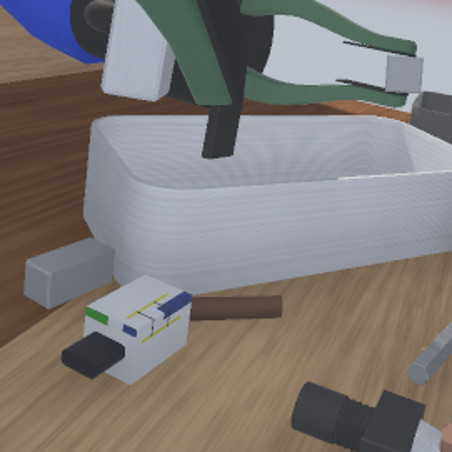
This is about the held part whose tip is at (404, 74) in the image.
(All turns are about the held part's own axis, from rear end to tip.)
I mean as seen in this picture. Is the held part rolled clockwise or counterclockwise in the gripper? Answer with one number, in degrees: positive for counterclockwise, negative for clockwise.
+7

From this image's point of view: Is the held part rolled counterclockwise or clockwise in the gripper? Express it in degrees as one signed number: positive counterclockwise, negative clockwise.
+7

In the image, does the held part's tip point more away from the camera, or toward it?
Toward
